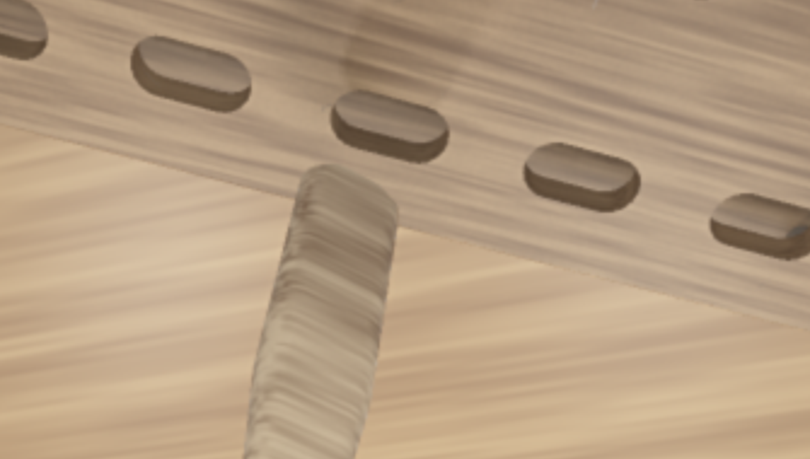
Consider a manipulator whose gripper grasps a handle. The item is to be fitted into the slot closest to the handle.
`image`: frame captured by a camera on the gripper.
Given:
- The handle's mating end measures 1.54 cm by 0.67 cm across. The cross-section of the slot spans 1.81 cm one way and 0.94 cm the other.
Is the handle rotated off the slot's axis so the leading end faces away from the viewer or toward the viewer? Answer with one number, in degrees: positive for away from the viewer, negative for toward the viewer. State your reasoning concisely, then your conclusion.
If it were straight, the handle would be seen about 31° from end-on
It's seen about 33° from end-on
Its back end leans 33 - 31 = 2° away from the viewer, so its leading end points toward the viewer
=> -2
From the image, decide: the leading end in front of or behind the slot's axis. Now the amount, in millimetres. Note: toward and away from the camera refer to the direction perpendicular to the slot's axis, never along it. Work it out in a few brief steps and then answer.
Leading end at (352, 184), slot at (389, 127)
Gap along the axis ≈ 10.0 mm
Pushed straight in, it lands at (358, 149)
Its miss has a component of 26.5 px away from the viewer
Scale that way ≈ 6.14 px/mm
Offset = 26.5 / 6.14 = 4.3 mm
=> 4.3 mm behind
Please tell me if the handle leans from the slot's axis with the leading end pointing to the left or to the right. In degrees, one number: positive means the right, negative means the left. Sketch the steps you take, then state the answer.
Leading end at (352, 184)
50 mm back along its center line: (306, 412)
If it were straight, that would be at (318, 404)
The difference has a component of 10.3 px to the left
At about 8.34 px/mm, that's 10.3 / 8.34 = 1.2 mm
Its back end leans asin(1.2 / 50) = 1° that way, so its leading end points to the right
=> 1
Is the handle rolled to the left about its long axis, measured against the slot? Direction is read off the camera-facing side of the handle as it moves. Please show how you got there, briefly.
Across its leading end, its midline runs from (324, 170) to (380, 198)
Matched to the slot, that would run from (322, 176) to (383, 192)
So it's rolled about 14° to the right
=> no
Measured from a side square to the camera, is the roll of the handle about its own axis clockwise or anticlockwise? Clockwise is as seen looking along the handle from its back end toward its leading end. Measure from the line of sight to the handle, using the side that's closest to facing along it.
clockwise
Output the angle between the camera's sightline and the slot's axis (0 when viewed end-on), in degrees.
28
